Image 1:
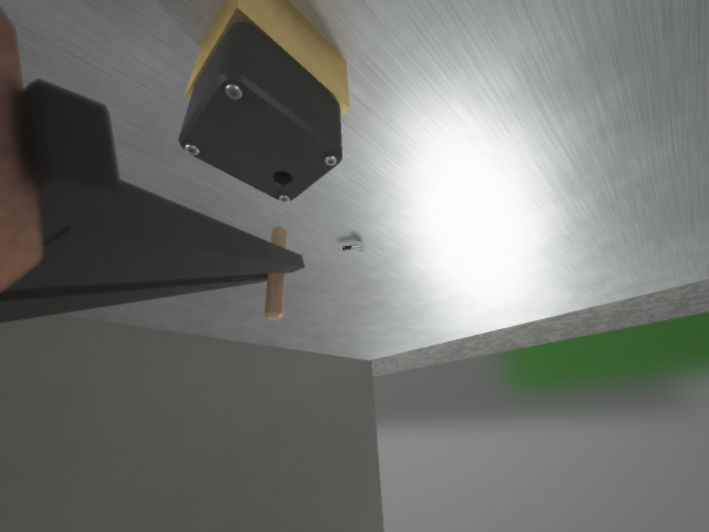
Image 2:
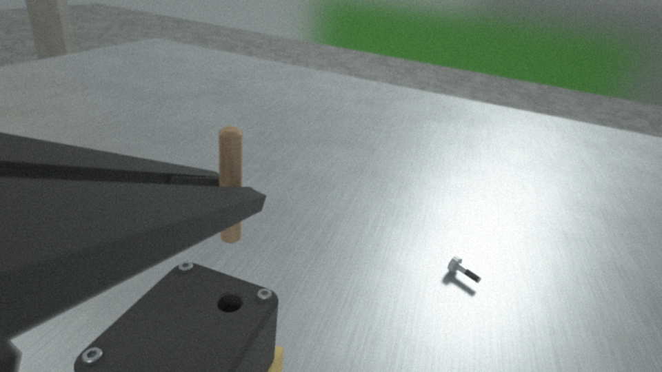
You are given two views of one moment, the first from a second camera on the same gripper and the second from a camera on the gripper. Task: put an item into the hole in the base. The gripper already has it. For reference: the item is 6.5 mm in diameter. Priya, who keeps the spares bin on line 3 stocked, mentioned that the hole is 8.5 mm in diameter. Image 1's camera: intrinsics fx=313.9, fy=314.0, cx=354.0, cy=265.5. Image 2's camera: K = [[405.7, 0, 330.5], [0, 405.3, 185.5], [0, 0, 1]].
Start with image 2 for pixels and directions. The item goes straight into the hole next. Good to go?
Yes. It's lined up and straight, so guide it straight in.
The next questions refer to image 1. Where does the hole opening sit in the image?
[282, 179]
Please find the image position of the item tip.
[279, 229]
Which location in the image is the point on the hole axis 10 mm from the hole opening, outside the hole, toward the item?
[281, 196]
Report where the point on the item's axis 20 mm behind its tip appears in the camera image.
[276, 273]
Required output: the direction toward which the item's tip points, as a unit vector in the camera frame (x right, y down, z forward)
[-0.05, -0.89, 0.46]
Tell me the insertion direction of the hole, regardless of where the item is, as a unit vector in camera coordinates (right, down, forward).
[-0.05, -0.89, 0.46]
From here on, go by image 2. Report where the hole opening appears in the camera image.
[229, 302]
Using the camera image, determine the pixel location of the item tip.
[230, 239]
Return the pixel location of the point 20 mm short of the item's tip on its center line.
[230, 184]
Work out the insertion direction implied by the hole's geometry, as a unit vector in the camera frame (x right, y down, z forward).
[-0.12, 0.87, 0.49]
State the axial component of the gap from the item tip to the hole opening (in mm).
27 mm
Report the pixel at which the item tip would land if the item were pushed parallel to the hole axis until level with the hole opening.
[231, 301]
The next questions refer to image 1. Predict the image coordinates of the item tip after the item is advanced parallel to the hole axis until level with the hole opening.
[283, 179]
